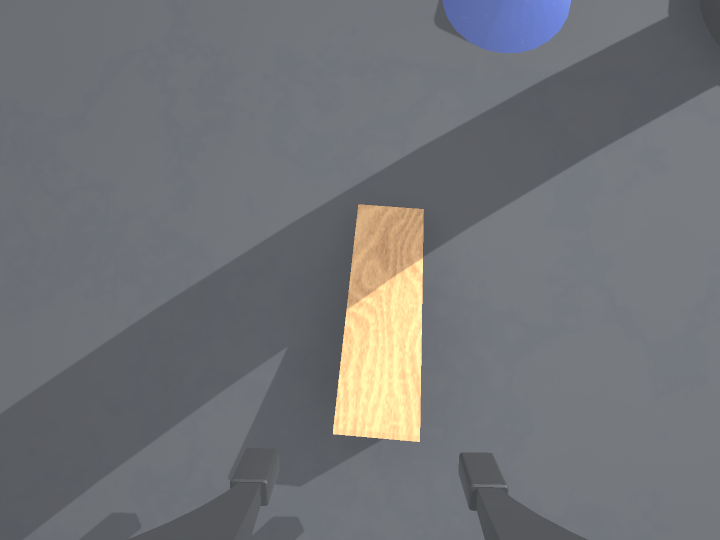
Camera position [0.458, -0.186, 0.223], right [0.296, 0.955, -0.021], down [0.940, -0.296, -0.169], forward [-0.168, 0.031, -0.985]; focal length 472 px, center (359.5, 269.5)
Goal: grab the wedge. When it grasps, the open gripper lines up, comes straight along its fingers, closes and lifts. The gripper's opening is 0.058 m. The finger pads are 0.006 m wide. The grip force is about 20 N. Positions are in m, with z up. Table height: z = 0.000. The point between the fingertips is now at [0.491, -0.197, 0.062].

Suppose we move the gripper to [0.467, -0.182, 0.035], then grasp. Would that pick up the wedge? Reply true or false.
true

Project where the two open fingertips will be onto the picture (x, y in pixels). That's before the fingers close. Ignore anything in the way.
[311, 369] and [460, 371]

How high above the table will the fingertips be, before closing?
0.035 m
